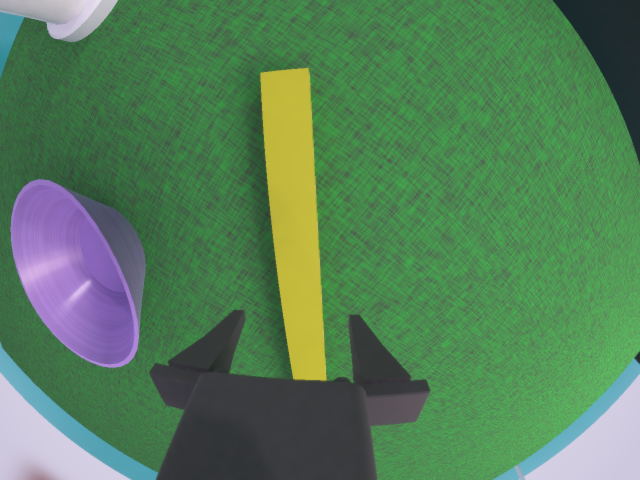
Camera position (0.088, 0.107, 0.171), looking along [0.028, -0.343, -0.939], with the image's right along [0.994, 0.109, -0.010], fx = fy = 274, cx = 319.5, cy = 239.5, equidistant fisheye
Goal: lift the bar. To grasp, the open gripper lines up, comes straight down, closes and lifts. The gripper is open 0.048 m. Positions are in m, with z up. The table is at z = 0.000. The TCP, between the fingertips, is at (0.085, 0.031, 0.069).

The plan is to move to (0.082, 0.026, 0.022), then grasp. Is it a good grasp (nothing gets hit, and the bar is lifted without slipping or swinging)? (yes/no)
no
